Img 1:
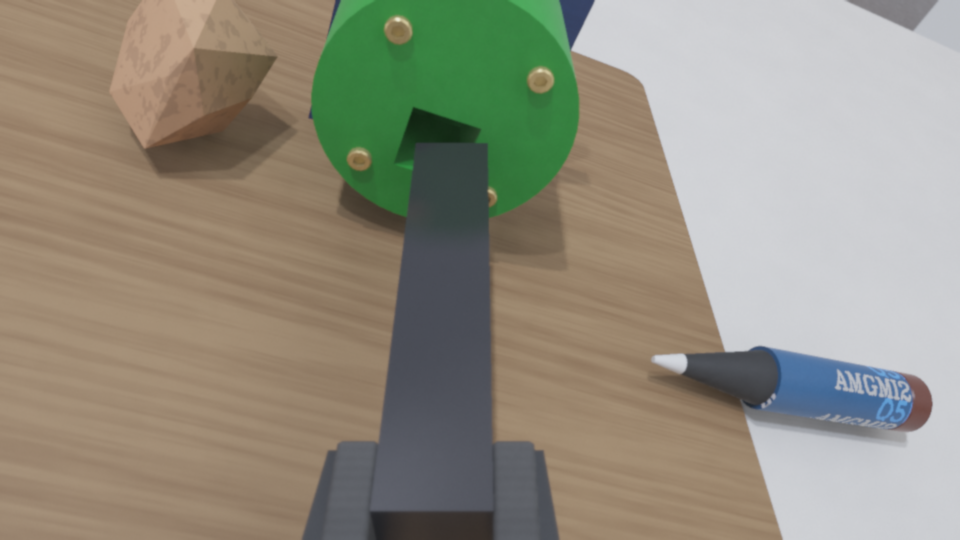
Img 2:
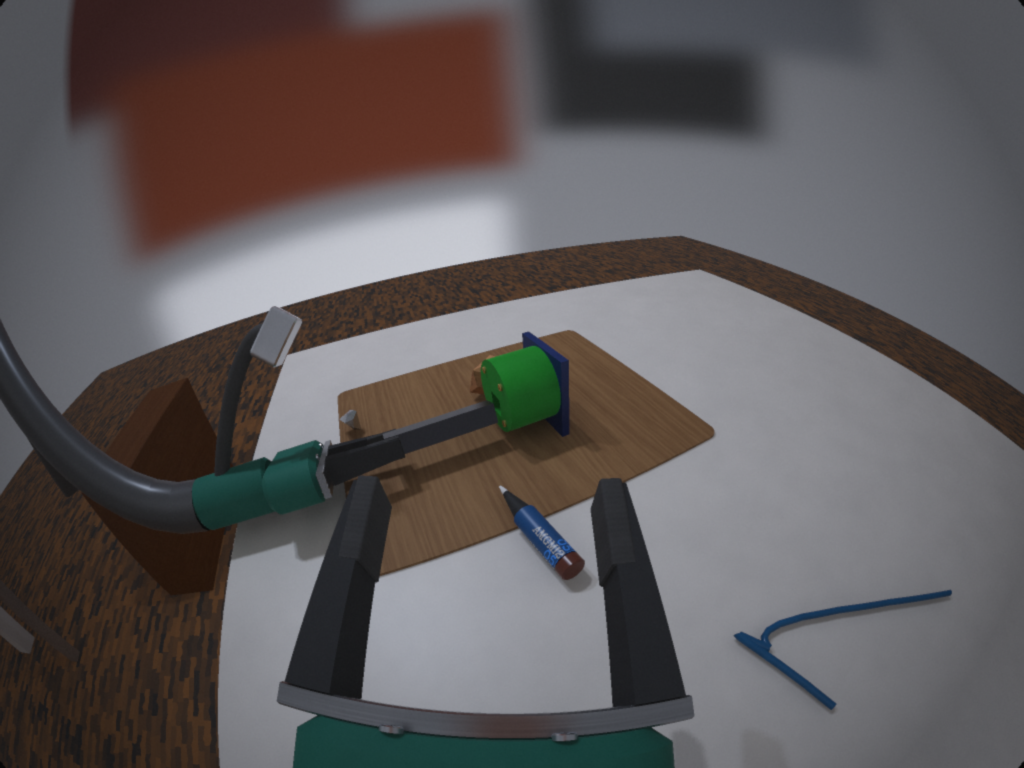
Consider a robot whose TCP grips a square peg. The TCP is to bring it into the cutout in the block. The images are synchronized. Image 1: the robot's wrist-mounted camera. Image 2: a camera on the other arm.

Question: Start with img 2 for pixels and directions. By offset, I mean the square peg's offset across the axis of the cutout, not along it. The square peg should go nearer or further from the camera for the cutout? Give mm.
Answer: Further, 3.1 mm.

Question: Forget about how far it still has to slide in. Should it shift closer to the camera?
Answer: No

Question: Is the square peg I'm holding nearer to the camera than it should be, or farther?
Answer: It's nearer than it should be.

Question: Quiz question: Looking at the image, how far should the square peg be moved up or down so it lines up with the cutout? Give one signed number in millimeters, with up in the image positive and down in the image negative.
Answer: +4.7 mm

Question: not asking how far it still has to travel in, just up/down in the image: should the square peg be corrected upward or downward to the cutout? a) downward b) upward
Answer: b
